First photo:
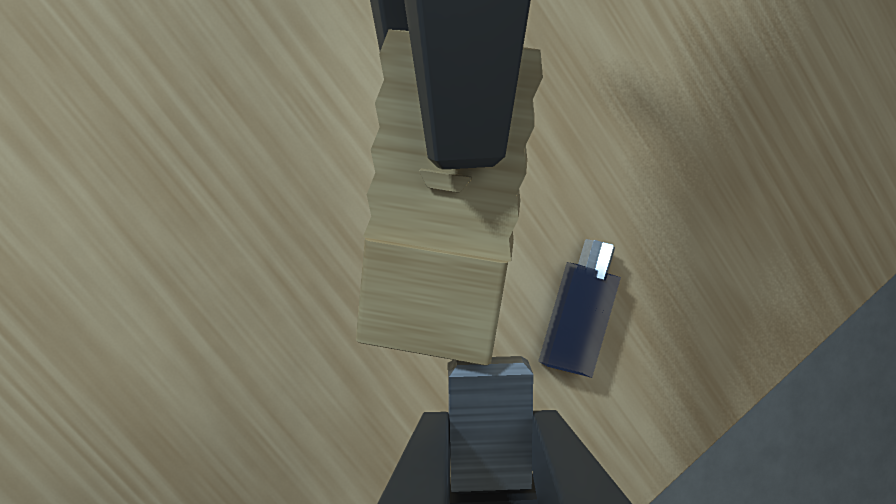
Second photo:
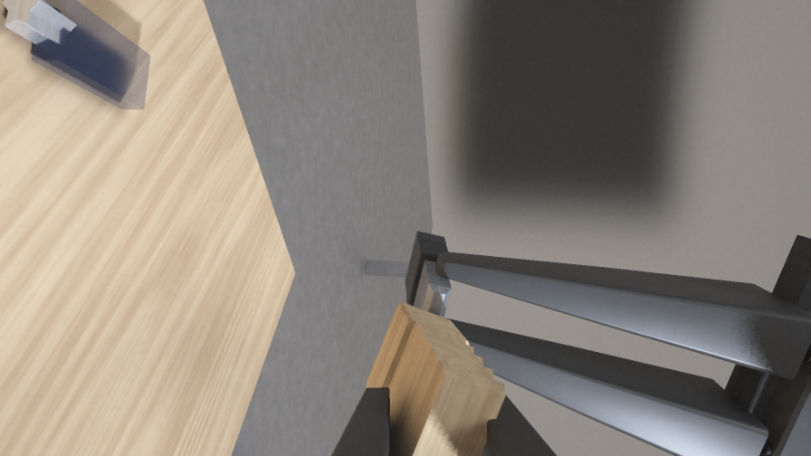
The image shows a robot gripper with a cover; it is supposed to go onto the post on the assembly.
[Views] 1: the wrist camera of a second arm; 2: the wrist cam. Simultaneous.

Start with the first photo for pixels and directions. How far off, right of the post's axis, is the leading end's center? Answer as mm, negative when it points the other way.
-12.7

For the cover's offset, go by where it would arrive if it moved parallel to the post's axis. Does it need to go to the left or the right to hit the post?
right

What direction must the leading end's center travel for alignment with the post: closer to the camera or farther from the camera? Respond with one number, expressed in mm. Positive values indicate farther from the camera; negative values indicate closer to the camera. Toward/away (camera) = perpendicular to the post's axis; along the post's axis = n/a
-4.3

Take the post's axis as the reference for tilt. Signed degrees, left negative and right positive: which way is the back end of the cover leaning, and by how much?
+8.5°

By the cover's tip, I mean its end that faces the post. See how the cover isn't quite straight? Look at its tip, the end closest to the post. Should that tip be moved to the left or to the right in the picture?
Right

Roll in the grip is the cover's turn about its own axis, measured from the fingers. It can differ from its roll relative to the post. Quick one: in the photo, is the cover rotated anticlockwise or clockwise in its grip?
It's rotated clockwise in its grip.

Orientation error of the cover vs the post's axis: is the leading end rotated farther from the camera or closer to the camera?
Farther

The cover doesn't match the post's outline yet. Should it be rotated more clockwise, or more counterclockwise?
It should be rotated more counterclockwise.

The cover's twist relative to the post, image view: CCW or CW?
CW
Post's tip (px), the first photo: (489, 360)
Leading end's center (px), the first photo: (428, 335)
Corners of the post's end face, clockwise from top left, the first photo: (456, 358), (520, 355), (523, 362), (457, 365)
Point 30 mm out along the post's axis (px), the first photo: (488, 218)
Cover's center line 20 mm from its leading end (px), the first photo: (440, 247)
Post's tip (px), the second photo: (433, 314)
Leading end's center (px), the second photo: (409, 353)
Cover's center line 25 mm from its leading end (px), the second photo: (422, 383)
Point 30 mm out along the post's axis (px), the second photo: (441, 356)
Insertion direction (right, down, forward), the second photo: [-0.02, -0.22, 0.98]
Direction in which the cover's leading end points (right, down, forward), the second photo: [-0.13, -0.10, 0.99]
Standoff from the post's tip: 4.0 mm
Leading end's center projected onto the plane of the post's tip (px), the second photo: (408, 348)
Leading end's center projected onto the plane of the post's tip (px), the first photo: (429, 353)
